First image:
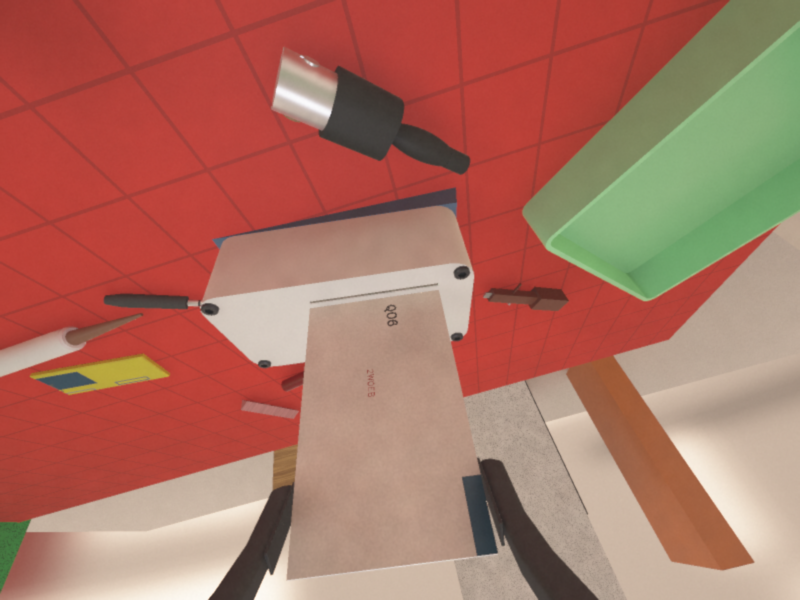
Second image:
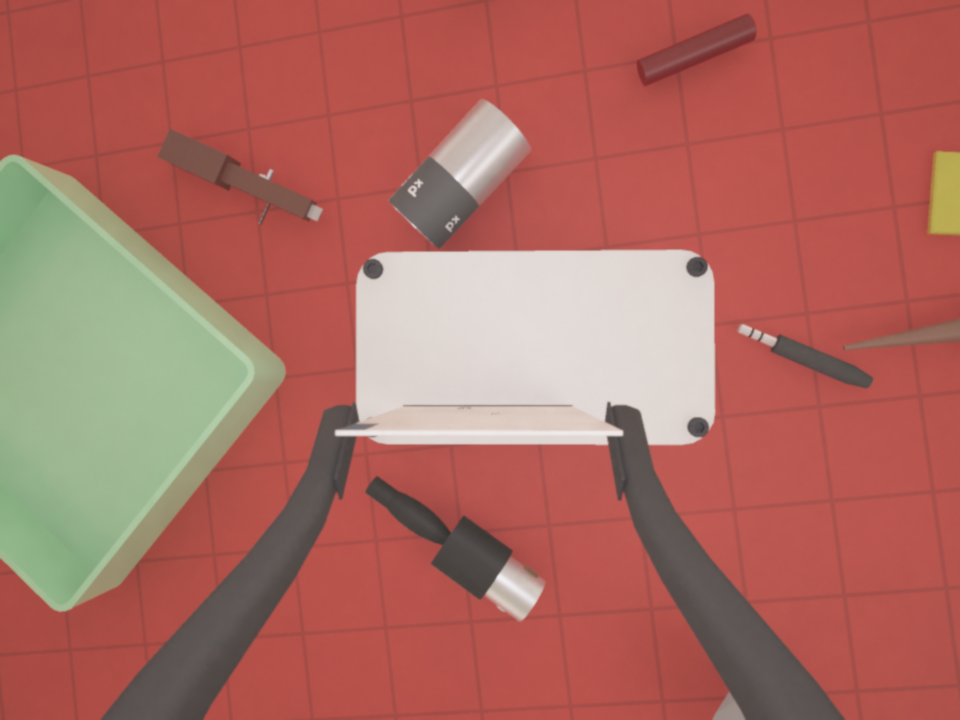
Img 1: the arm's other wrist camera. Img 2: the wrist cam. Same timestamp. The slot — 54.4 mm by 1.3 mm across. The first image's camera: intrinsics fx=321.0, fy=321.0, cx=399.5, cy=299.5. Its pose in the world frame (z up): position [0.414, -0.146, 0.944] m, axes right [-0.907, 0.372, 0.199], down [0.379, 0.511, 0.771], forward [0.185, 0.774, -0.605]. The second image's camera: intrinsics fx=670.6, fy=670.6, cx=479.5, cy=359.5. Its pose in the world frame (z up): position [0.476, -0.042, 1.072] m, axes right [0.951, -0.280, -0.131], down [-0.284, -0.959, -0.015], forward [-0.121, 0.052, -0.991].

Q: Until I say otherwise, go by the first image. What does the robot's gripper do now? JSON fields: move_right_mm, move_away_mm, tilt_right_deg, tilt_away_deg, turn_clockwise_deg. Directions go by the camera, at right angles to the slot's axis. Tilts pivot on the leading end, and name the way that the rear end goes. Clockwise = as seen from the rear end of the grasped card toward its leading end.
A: {"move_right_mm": 0.0, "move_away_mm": 0.0, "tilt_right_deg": 0, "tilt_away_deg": 0, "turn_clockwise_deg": 0}
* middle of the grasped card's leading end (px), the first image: (374, 299)
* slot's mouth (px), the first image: (373, 293)
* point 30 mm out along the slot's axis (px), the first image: (378, 358)
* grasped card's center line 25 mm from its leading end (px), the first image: (377, 353)
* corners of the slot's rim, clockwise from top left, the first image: (311, 301), (435, 283), (435, 285), (312, 303)
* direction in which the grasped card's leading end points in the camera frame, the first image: [-0.10, -0.79, 0.61]
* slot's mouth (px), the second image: (487, 407)
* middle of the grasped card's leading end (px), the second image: (487, 407)
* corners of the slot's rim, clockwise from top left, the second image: (405, 405), (569, 405), (569, 409), (405, 409)
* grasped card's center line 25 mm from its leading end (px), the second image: (485, 412)
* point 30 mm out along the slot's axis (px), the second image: (485, 413)
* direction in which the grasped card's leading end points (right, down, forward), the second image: [0.03, 0.02, 1.00]
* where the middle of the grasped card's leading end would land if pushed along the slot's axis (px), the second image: (487, 407)
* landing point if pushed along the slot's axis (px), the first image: (373, 293)
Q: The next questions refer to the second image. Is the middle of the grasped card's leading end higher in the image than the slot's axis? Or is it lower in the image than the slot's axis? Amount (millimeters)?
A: 0 mm
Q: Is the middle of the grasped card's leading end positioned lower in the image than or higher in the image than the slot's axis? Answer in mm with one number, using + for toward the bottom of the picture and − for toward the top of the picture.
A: 0
